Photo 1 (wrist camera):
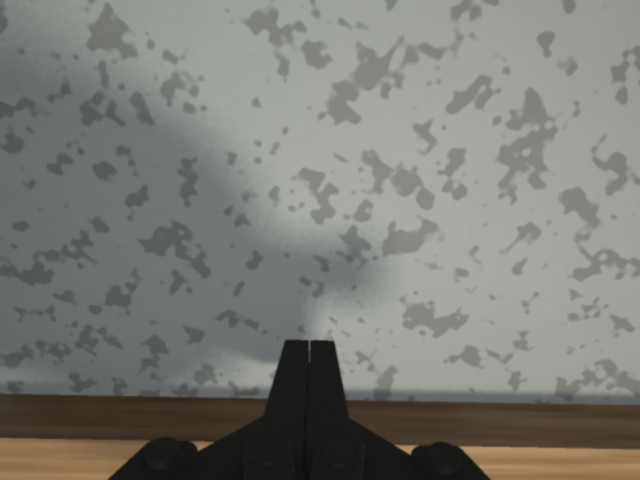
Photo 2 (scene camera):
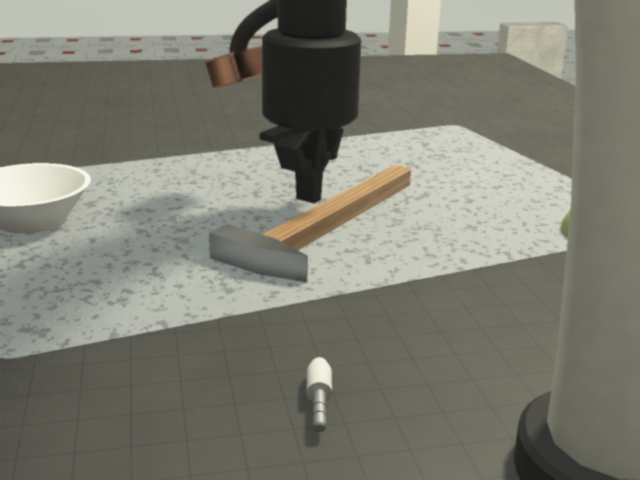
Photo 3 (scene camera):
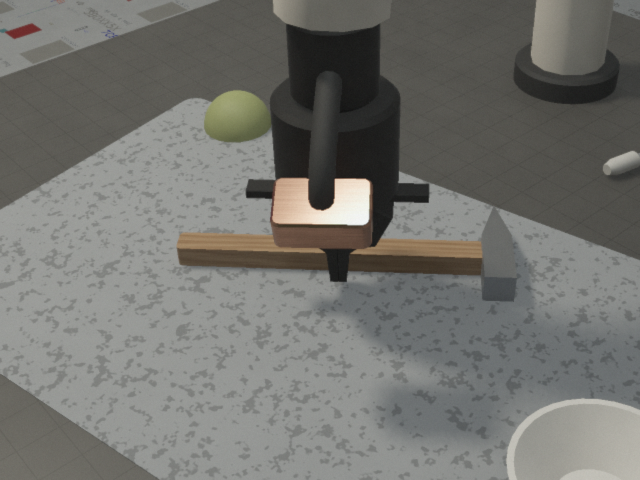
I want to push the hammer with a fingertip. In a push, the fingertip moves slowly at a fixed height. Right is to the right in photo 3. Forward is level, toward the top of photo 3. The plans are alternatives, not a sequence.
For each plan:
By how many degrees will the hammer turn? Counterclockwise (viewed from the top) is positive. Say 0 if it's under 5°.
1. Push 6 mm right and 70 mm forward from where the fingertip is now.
-34
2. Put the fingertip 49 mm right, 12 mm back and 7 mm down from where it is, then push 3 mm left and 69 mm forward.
-45
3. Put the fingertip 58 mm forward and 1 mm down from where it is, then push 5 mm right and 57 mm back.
25
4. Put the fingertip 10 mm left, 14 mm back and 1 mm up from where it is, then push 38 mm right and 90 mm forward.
-43
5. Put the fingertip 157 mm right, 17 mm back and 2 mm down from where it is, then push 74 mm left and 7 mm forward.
-32
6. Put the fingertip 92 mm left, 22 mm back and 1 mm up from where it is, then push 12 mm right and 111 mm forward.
-22
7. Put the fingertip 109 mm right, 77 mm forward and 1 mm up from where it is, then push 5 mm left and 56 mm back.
-19
